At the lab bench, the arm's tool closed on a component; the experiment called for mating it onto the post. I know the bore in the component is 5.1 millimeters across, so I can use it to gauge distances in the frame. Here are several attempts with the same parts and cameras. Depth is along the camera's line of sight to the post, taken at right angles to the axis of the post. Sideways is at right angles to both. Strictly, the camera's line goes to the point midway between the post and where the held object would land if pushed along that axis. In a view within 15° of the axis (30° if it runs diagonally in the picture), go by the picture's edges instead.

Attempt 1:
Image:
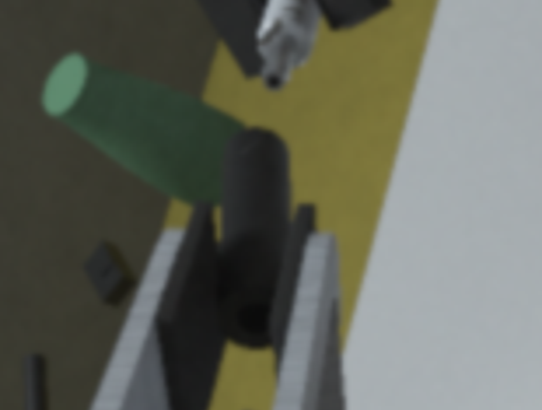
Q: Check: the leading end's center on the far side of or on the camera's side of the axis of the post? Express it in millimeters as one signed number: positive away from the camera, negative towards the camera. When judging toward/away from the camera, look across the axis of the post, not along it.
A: 2.0
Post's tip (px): [273, 81]

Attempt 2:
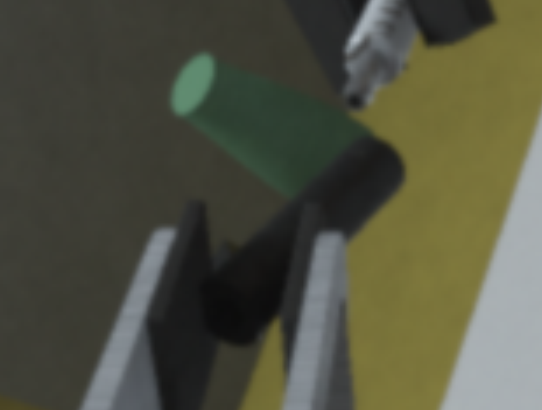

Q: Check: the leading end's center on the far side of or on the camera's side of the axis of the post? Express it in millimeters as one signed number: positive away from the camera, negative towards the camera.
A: 4.1
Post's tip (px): [355, 101]

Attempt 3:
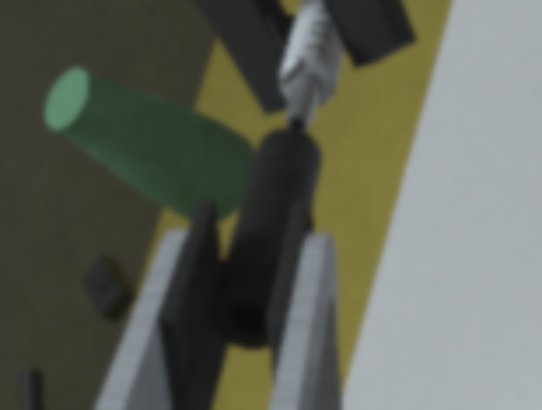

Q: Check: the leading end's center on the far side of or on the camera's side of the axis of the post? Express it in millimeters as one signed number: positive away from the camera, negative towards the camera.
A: 0.0
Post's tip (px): [297, 124]

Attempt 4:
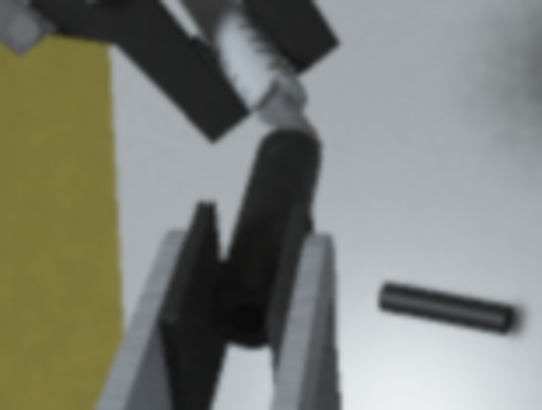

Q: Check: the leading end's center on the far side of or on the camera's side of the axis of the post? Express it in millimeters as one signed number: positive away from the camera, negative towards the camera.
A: -5.0
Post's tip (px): [312, 148]

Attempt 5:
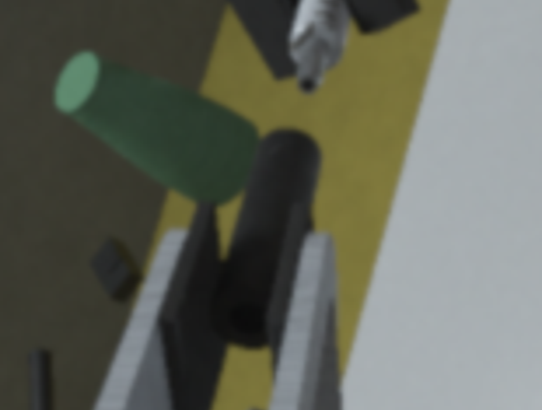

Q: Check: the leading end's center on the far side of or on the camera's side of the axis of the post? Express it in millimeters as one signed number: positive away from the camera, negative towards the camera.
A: 0.0
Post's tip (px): [307, 84]

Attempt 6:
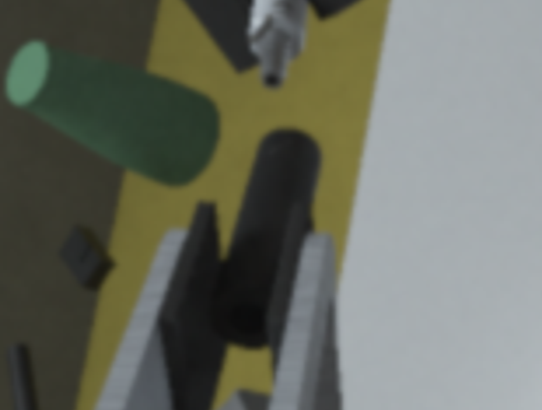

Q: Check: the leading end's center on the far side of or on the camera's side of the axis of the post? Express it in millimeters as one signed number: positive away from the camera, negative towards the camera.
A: 0.7
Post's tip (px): [272, 80]

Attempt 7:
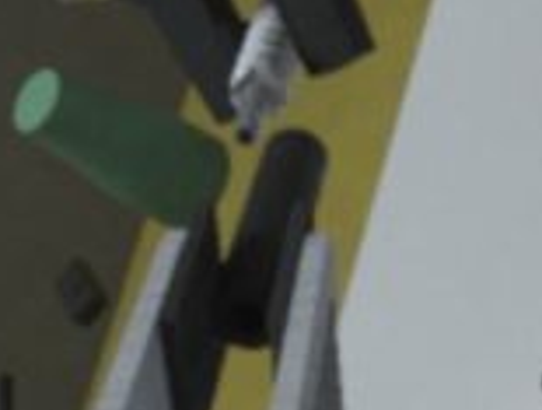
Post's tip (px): [245, 136]

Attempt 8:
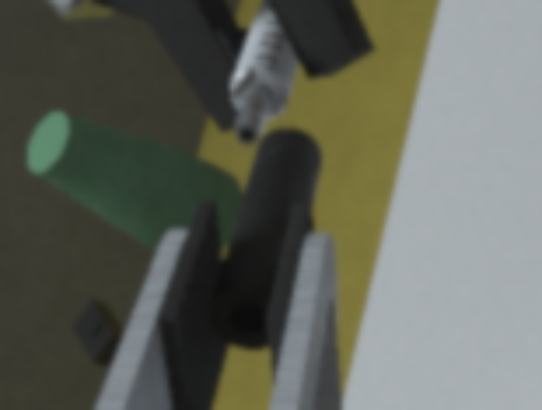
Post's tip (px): [247, 134]
